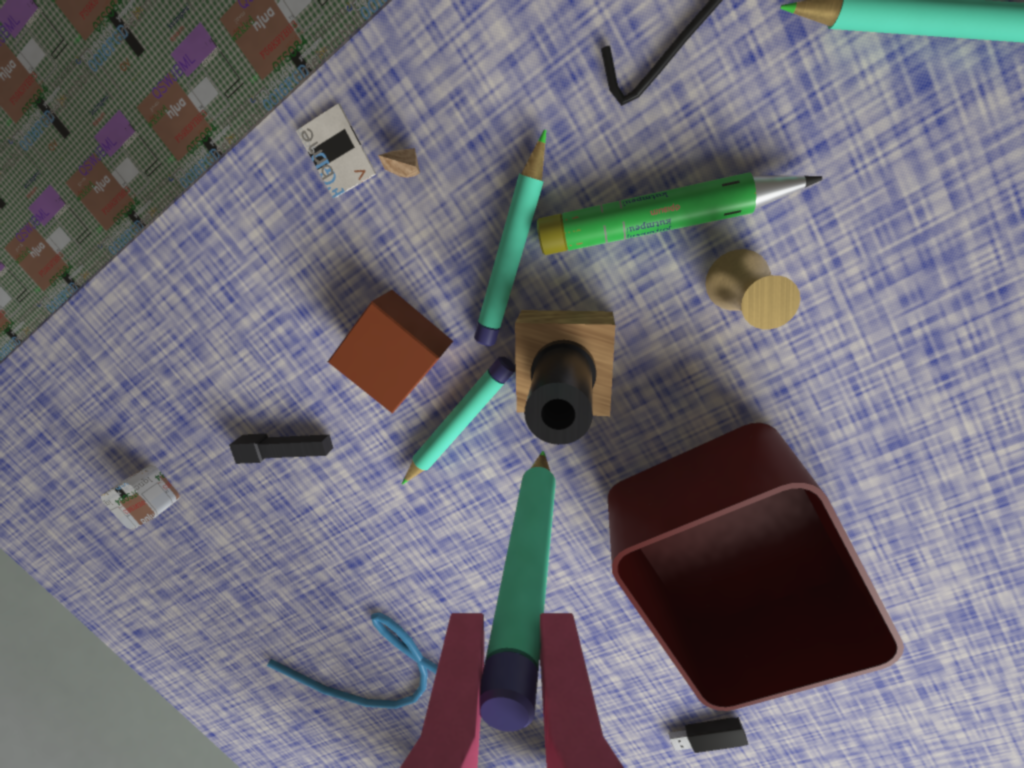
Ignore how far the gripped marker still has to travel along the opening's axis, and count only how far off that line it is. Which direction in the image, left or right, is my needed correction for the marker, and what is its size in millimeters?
Right, 3.5 mm
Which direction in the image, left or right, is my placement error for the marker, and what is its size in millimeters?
Left, 3.5 mm
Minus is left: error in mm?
-3.5 mm
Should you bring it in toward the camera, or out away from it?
In toward the camera
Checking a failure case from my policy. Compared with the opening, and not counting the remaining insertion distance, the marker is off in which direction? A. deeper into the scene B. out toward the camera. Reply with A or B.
A
